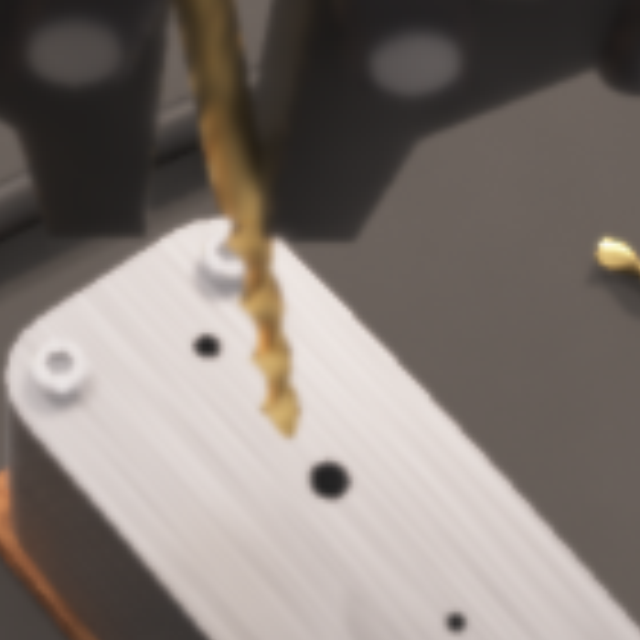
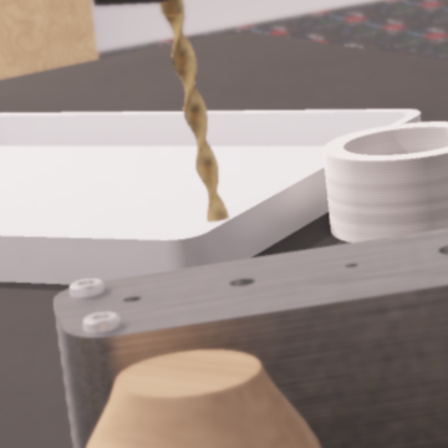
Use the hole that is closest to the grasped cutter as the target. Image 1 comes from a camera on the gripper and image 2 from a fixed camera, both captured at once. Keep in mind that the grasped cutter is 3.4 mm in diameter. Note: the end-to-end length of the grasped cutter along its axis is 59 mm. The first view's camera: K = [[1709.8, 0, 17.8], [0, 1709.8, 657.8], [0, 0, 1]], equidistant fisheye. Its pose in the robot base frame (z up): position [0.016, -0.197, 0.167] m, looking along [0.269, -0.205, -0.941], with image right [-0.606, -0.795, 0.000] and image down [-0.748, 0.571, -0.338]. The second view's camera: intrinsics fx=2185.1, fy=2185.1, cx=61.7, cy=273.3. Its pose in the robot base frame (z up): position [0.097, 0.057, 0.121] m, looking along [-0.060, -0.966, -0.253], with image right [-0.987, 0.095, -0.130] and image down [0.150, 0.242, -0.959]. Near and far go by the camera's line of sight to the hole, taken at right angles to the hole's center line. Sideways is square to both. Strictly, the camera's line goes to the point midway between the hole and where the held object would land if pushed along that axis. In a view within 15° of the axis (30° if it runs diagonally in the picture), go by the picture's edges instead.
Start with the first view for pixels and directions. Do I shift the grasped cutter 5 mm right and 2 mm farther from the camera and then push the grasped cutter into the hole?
No. Swing the grasped cutter's top 11 degrees right and 6 degrees farther from the camera, pivoting on its lower end. Then make that move, and slide it straight in.
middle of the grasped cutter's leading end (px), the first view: (282,423)
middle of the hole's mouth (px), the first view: (329,480)
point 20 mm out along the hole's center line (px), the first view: (371,368)
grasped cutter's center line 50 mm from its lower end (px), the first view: (211,37)
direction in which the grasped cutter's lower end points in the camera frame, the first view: [0.21, 0.31, 0.93]
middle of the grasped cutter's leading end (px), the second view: (218,219)
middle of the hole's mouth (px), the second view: (242,282)
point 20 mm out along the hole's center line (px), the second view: (227,152)
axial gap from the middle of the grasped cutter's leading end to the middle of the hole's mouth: 11 mm
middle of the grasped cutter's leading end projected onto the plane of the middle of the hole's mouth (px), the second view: (226,293)
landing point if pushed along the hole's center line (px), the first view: (264,483)
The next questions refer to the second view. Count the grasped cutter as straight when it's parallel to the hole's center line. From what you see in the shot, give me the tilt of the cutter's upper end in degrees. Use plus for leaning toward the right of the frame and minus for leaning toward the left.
-5°
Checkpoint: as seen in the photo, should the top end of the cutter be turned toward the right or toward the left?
right
